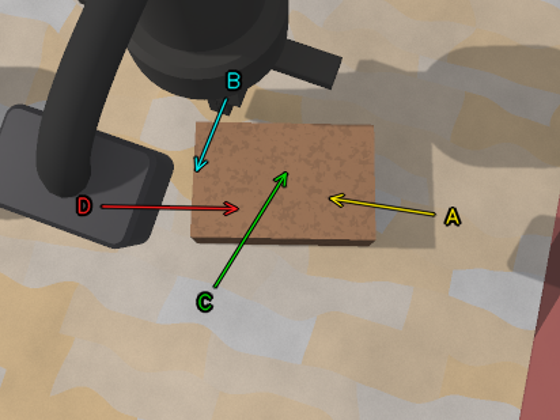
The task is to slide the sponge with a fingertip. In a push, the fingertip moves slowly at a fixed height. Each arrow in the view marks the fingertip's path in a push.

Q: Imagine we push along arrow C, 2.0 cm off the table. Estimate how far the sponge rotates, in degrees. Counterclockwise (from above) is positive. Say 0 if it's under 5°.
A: -21
